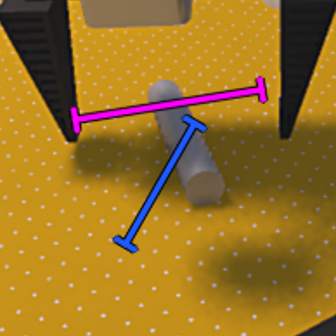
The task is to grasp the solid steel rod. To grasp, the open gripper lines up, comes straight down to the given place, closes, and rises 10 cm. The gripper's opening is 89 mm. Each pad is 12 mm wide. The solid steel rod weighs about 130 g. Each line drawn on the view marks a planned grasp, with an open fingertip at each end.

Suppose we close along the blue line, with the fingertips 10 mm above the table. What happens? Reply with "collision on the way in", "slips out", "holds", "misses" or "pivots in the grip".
collision on the way in
